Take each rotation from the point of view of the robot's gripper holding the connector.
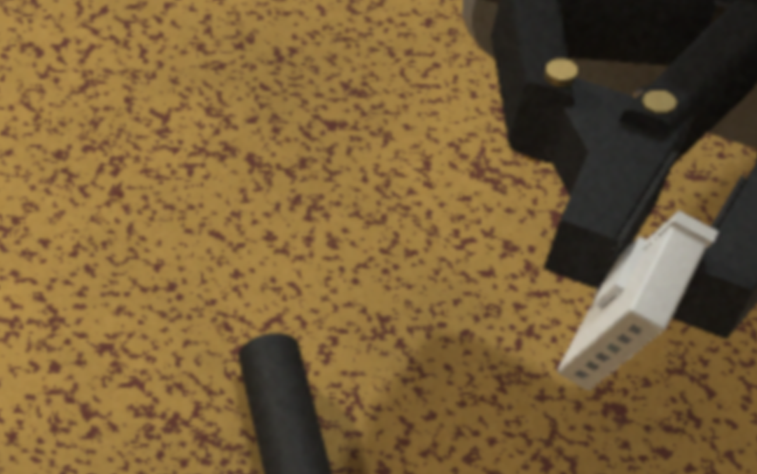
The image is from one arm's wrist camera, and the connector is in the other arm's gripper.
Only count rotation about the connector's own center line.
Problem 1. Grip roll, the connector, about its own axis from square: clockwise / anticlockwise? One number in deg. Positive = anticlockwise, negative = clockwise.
16.7
